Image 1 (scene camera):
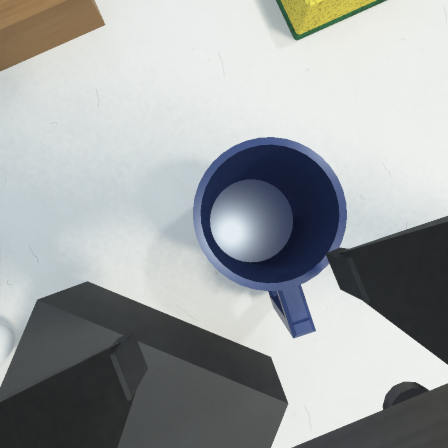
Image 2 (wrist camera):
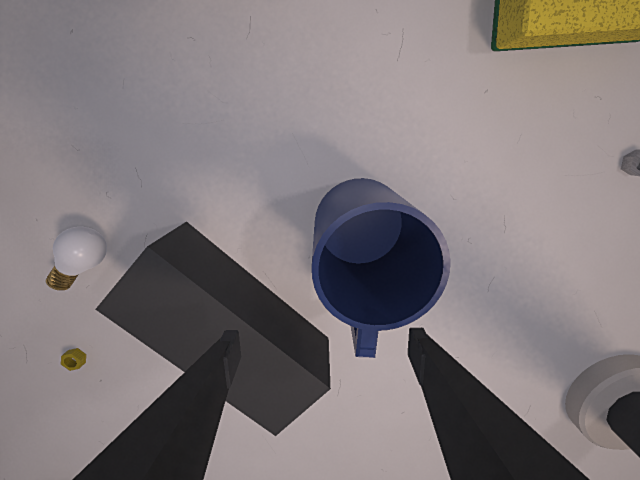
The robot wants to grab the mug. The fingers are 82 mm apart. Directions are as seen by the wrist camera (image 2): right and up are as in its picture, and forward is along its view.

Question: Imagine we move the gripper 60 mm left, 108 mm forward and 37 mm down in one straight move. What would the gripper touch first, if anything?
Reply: The mug
